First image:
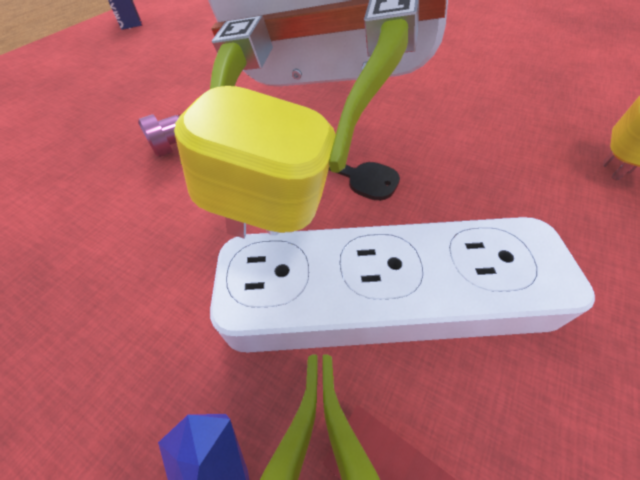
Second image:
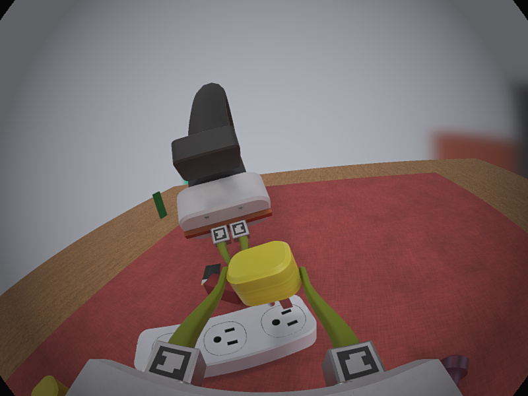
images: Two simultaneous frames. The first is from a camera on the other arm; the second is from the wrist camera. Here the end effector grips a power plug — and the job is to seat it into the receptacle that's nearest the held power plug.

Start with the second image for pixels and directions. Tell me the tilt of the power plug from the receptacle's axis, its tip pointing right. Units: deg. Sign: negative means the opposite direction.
11

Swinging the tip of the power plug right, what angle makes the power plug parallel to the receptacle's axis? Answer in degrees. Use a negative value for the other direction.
-11

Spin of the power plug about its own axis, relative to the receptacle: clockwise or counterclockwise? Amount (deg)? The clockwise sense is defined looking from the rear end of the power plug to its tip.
Clockwise, 18 degrees

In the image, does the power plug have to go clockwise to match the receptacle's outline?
No.

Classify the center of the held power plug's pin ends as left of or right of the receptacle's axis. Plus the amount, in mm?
Right, 0.6 mm

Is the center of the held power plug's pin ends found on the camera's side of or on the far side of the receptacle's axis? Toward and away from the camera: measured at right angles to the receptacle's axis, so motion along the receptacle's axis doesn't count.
Camera's side

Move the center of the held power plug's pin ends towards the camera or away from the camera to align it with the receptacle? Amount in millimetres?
Away, 3.5 mm
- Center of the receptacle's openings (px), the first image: [267, 271]
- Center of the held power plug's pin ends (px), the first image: [257, 226]
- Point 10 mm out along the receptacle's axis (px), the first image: [263, 258]
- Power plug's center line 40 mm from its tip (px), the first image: [259, 129]
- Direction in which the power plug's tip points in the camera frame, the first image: [-0.17, 0.58, 0.80]
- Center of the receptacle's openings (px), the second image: [283, 319]
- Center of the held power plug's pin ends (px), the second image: [280, 302]
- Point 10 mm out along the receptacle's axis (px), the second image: [281, 312]
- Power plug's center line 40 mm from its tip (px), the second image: [257, 261]
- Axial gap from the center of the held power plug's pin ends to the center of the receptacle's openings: 25.6 mm
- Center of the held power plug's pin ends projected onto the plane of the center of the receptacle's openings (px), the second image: [284, 322]
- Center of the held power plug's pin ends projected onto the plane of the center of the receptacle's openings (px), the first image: [268, 264]

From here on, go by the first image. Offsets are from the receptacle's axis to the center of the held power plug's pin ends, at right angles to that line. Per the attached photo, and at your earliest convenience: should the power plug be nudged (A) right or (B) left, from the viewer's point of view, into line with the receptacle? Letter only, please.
B

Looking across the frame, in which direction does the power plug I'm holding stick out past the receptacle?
To the right.

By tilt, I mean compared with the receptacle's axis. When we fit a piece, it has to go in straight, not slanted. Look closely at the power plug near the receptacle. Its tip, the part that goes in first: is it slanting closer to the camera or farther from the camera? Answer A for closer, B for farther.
B
